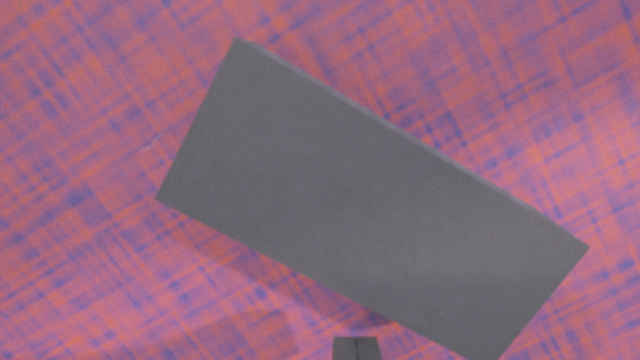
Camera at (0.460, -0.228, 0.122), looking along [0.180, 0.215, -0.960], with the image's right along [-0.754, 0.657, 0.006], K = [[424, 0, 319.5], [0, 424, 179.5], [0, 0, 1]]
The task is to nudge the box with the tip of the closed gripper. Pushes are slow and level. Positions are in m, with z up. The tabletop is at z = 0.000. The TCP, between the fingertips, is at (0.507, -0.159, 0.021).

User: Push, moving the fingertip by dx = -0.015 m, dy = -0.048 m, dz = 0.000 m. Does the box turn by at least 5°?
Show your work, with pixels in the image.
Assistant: The push goes from (353, 358) to (280, 207).
In the image, it goes mostly up.
The center of mass is at (369, 203). Projected to the push's height, it's at (373, 212).
The push's line passes left of the center of mass.
Pushing up, left of the center of mass, turns it clockwise.
Answer: Yes.

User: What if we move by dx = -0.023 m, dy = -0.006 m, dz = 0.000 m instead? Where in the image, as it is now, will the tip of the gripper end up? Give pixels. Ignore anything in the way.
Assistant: (404, 297)
